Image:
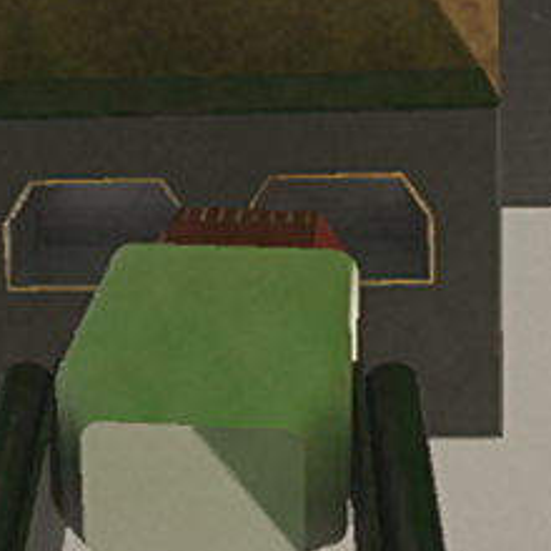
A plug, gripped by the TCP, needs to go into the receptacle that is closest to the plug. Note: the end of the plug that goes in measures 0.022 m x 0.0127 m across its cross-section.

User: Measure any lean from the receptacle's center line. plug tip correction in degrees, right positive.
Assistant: -2.2
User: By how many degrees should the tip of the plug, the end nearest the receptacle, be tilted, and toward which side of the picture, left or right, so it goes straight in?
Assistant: 2.2° to the left
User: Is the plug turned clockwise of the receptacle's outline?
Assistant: Yes.
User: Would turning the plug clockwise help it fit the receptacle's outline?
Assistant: No.
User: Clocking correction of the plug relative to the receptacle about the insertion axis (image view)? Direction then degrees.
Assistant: CCW 2.0 deg
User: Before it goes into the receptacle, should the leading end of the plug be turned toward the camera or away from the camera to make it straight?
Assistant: away
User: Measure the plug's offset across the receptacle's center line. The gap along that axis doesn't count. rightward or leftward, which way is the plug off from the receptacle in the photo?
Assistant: leftward
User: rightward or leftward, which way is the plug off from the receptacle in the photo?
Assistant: leftward
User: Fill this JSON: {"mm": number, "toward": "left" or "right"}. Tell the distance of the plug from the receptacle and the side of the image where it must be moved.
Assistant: {"mm": 9.8, "toward": "right"}
